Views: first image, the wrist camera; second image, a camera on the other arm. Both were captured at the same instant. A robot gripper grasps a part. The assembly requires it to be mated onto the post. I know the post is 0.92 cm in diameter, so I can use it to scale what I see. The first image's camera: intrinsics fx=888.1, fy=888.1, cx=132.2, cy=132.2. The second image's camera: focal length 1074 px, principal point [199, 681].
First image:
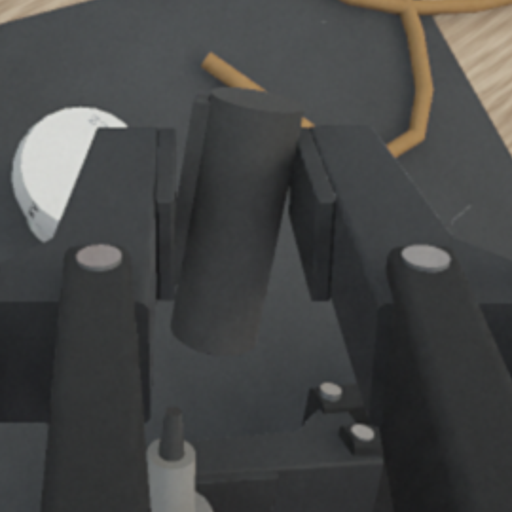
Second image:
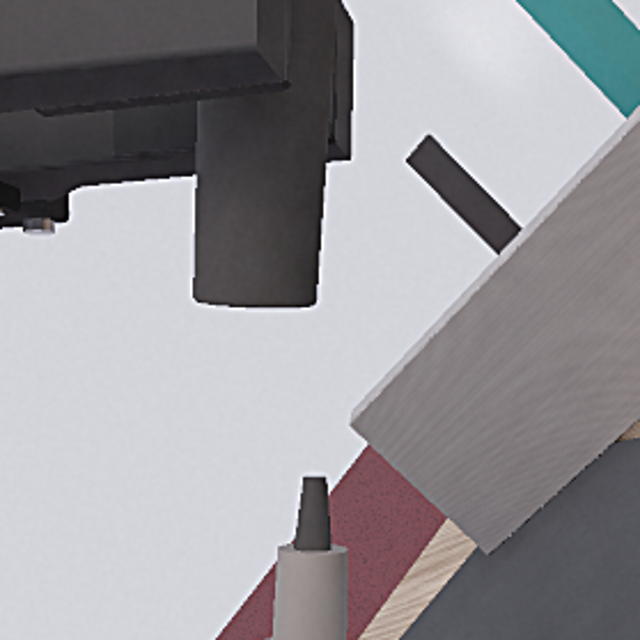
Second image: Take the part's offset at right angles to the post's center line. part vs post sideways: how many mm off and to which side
7.4 mm, left

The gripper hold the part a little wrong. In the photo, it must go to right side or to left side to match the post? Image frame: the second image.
Right side

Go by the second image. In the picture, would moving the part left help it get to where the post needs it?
No

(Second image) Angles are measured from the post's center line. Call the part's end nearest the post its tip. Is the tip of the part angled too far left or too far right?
Too far left

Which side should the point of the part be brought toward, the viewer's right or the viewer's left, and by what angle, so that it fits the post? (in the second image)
The viewer's right, 2.0°

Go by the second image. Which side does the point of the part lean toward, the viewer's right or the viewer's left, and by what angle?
The viewer's left, 2.0°

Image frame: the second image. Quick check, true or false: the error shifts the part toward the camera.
True

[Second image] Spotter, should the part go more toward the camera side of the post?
No

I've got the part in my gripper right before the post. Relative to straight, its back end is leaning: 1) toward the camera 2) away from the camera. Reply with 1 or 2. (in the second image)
1

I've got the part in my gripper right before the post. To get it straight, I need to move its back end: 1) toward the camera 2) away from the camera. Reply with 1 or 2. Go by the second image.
2
